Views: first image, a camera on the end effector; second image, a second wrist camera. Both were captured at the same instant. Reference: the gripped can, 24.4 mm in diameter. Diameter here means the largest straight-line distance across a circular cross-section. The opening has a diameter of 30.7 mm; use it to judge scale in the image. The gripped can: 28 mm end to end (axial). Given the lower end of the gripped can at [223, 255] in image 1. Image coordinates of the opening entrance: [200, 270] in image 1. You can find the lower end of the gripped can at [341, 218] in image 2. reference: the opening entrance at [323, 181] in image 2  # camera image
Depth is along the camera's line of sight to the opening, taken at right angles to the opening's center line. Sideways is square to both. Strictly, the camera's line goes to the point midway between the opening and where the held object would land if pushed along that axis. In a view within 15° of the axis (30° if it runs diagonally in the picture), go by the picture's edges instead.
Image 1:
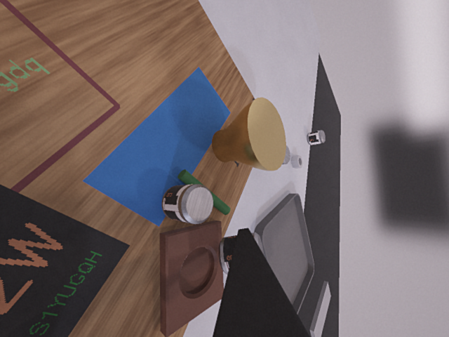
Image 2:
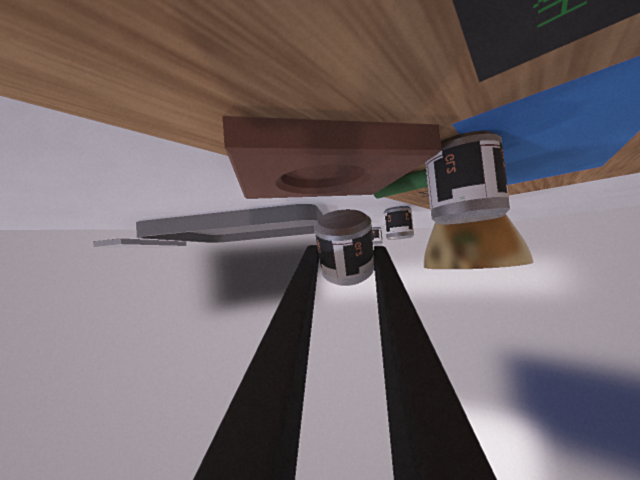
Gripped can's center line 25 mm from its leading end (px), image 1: [257, 250]
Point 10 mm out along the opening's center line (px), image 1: [209, 274]
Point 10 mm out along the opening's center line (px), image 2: [325, 208]
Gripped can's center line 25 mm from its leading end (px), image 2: [347, 267]
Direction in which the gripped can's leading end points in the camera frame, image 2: [-0.13, -0.87, -0.47]
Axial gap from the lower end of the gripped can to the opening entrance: 12.0 mm
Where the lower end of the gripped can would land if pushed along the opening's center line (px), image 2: [339, 189]
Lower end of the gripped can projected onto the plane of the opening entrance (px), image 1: [212, 251]
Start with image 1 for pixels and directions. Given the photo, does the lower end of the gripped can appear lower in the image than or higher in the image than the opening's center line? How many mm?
Higher, 14.4 mm
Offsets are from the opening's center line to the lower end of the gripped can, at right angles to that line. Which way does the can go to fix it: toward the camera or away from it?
Toward the camera, 4.9 mm.
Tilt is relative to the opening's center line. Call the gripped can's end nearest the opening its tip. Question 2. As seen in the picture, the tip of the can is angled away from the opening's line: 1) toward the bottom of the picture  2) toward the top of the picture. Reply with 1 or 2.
1
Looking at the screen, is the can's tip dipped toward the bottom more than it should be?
Yes
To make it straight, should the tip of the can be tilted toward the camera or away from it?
The tip should be tilted 20.0° away from the camera.
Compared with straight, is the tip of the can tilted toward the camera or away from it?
The tip is tilted 20.0° toward the camera.
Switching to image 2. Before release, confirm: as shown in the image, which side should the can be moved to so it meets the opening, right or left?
Left
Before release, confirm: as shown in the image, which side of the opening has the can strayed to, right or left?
Right
